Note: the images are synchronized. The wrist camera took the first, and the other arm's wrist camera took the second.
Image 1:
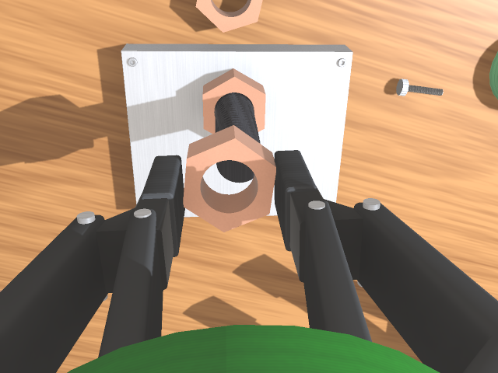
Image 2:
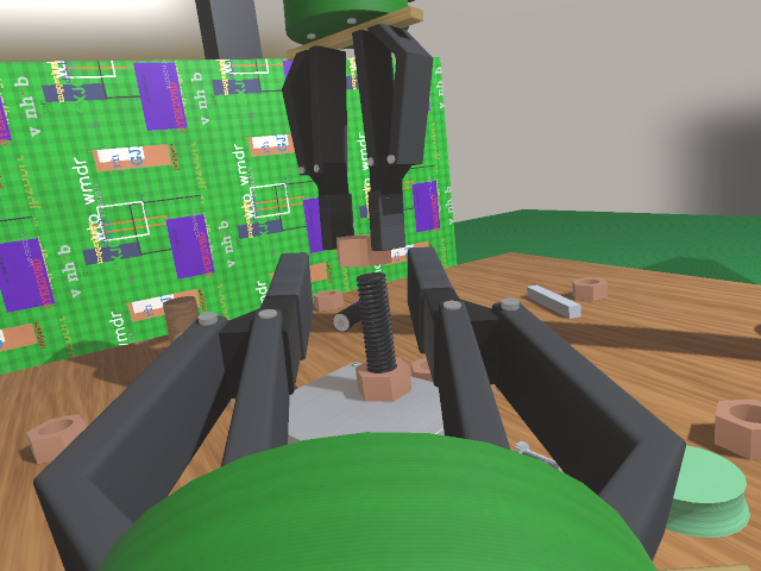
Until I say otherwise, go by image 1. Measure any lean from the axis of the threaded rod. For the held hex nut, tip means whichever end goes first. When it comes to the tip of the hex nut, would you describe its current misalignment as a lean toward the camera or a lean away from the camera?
Away

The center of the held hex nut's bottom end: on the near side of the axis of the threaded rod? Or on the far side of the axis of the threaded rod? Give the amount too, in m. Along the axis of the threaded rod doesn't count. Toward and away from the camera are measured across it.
0.0006 m to the near side

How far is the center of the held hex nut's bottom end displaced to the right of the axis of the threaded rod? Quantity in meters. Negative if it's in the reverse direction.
-0.0048

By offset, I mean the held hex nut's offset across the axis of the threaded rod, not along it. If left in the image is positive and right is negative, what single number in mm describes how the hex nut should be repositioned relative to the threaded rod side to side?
-4.8 mm
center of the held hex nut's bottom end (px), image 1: (228, 170)
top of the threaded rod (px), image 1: (239, 162)
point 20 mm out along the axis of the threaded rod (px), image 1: (242, 185)
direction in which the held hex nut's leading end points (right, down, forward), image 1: [-0.05, -0.39, 0.92]
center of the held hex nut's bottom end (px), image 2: (364, 263)
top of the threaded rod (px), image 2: (370, 275)
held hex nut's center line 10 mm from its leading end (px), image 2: (363, 247)
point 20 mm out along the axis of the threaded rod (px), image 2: (367, 244)
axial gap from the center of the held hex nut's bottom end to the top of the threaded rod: 0.0078 m
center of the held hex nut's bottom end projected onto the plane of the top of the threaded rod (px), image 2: (365, 275)
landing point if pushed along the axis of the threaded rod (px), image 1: (227, 162)
